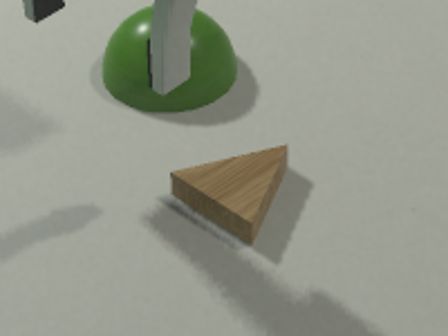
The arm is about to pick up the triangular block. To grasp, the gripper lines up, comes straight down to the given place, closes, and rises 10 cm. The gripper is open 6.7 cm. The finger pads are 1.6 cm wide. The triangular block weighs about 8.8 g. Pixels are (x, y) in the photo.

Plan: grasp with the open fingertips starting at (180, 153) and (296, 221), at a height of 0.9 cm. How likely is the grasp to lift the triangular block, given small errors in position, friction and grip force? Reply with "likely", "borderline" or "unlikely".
borderline
